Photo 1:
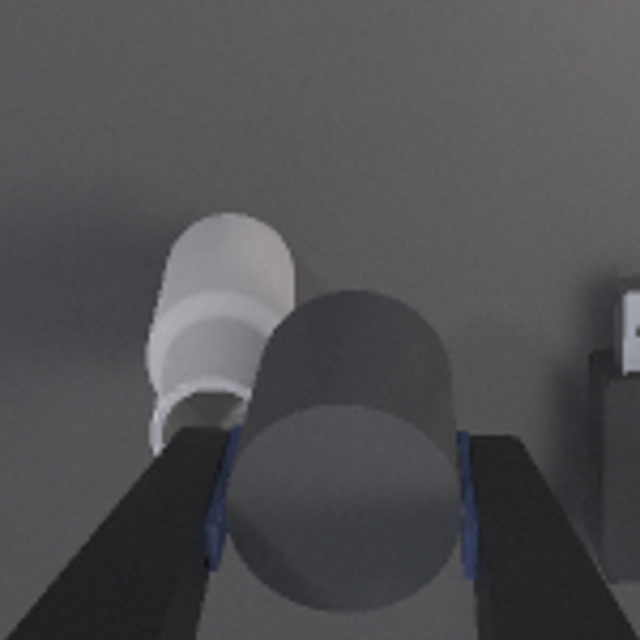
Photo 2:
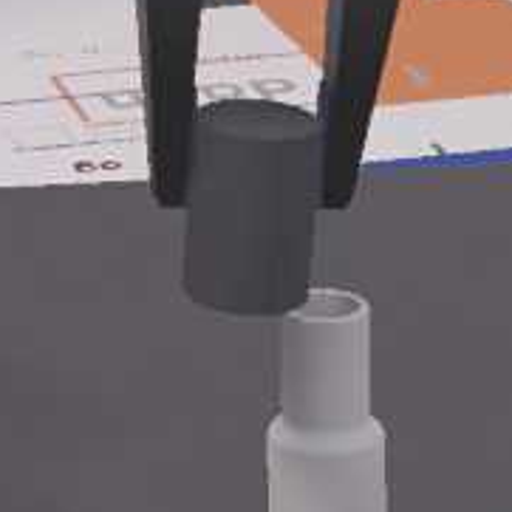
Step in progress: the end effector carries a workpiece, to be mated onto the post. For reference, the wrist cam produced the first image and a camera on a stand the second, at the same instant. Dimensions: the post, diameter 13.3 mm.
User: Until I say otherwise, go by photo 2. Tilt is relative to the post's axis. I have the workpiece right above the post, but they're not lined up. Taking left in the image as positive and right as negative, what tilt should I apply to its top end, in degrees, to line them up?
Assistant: 5°

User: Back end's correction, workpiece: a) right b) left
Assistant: b

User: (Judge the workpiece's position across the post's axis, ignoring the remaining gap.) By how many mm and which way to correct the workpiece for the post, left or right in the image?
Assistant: 12.0 mm right

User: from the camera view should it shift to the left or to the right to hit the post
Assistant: to the right

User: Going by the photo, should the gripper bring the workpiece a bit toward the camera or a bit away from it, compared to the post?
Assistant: A bit away from the camera, 12.2 mm.
